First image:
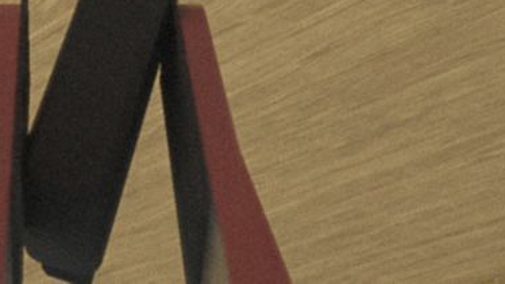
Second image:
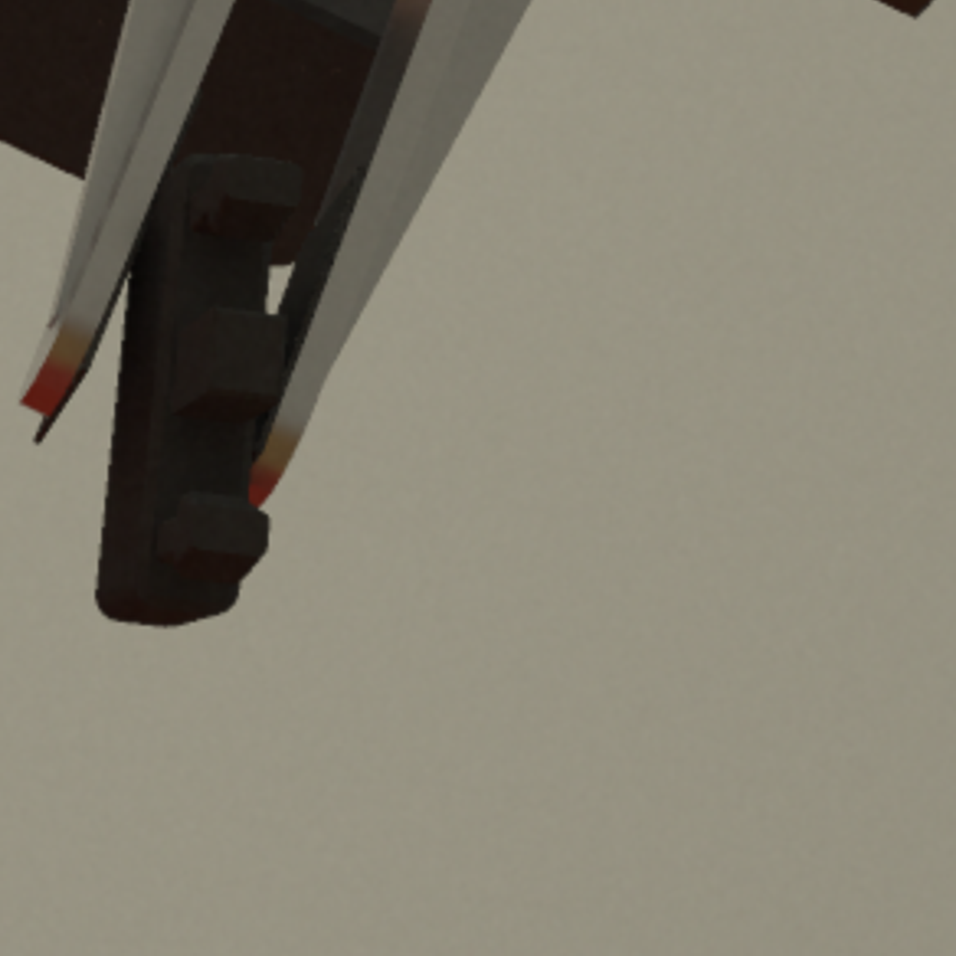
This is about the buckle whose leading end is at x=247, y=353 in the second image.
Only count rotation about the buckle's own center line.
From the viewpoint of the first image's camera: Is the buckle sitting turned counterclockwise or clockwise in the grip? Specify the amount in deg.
18° clockwise
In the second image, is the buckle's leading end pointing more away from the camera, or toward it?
toward
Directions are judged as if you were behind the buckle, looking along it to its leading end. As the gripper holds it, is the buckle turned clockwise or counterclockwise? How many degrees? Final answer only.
18° clockwise
